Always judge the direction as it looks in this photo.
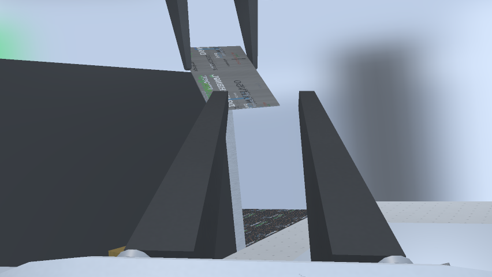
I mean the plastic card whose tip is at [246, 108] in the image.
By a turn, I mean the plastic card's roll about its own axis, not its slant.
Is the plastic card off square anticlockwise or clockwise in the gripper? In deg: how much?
5 deg anticlockwise
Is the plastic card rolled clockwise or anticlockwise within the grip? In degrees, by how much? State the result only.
5 deg anticlockwise
